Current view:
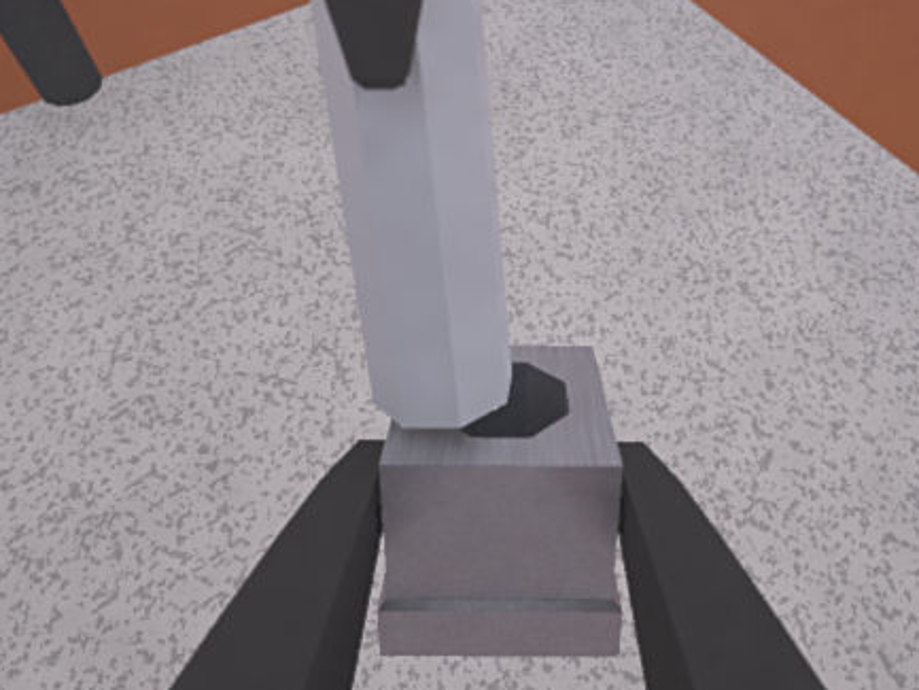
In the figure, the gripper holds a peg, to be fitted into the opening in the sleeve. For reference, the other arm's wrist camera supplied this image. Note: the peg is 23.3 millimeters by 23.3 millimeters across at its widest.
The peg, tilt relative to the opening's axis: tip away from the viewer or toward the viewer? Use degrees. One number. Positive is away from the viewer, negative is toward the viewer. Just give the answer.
0

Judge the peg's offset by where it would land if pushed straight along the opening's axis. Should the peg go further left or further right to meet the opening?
right

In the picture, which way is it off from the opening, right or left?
left

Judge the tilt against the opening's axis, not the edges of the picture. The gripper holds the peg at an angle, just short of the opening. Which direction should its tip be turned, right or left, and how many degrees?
Left, 5 degrees

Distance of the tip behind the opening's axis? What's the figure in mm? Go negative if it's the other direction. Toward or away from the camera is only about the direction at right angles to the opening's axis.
0.8

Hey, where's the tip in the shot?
(444, 389)

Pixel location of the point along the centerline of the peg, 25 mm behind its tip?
(429, 259)

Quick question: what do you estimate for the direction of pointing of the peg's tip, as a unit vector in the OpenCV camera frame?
[0.07, 0.95, 0.32]

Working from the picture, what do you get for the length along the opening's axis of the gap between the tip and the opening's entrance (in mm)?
1.1 mm

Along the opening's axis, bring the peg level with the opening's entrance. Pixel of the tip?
(444, 395)

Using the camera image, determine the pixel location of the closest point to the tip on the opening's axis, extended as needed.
(501, 391)
